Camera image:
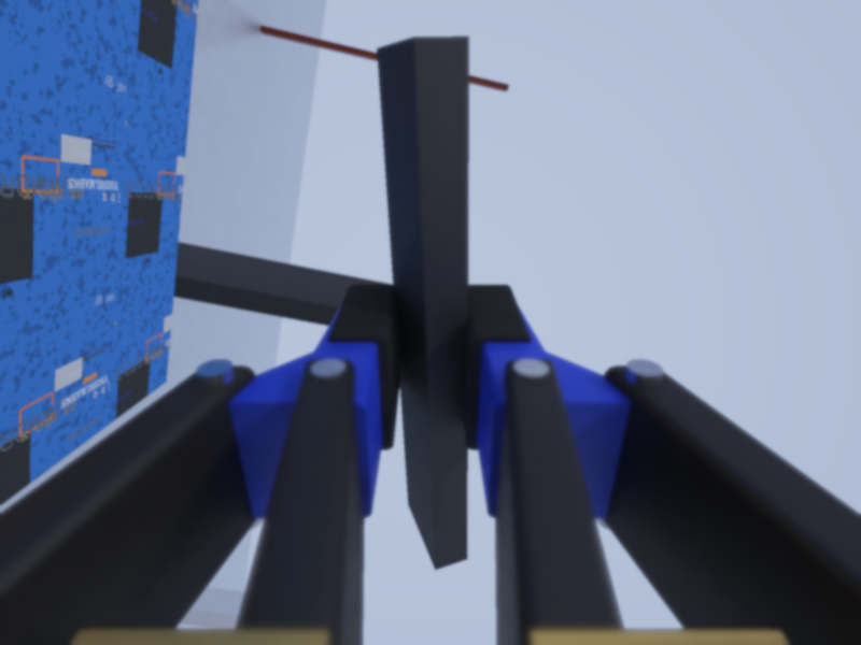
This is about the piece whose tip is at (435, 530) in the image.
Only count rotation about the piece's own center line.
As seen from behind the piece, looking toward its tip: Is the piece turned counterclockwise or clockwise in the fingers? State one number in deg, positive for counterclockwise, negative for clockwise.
19

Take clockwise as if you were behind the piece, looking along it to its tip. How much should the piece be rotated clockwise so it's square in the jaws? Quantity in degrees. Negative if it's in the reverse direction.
19

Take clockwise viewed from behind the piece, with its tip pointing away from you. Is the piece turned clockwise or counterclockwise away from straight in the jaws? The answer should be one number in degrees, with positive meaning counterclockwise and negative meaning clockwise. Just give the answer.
19
